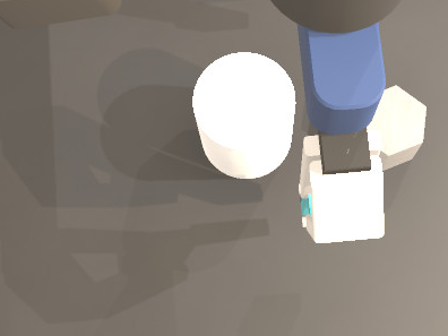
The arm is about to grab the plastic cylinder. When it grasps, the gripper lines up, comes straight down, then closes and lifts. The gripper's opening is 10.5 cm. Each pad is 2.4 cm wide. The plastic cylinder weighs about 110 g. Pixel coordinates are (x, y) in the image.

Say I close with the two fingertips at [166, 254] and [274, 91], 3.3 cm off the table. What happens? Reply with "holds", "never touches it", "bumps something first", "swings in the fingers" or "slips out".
bumps something first
